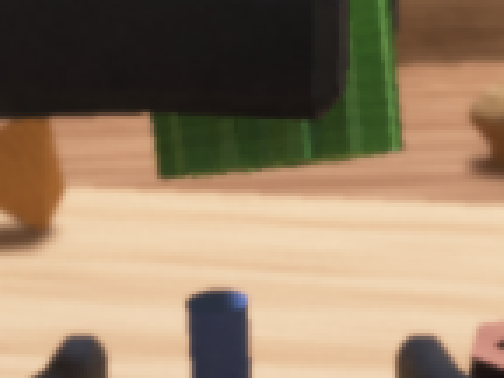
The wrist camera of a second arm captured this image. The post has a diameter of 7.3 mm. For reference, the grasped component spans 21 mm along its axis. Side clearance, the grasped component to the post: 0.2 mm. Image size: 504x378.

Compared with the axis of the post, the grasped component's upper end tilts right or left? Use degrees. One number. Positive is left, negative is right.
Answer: 4
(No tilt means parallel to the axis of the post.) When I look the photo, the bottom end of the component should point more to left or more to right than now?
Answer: left
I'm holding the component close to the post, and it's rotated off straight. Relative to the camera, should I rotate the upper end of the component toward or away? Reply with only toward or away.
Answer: toward
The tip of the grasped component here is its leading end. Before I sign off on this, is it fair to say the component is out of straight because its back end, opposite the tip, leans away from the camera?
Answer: Yes
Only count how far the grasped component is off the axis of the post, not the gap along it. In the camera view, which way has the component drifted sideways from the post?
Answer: To the right
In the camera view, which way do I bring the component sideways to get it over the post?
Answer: To the left
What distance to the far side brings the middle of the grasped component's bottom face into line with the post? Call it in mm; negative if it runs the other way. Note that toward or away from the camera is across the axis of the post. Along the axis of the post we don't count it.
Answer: -7
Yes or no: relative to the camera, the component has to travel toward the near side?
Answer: Yes
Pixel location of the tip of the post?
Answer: [217, 300]
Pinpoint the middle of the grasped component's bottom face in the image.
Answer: [280, 165]
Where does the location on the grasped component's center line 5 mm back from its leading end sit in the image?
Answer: [275, 121]
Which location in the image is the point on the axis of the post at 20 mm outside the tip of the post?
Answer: [207, 130]
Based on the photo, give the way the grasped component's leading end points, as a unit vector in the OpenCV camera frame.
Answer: [0.11, 0.99, 0.12]
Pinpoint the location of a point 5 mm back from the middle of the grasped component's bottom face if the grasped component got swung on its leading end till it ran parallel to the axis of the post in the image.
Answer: [279, 122]
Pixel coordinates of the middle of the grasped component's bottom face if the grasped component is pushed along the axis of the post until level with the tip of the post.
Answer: [283, 276]
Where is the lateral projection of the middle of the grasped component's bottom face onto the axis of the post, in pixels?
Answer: [210, 184]
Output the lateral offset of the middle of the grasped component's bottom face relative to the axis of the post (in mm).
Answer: 10
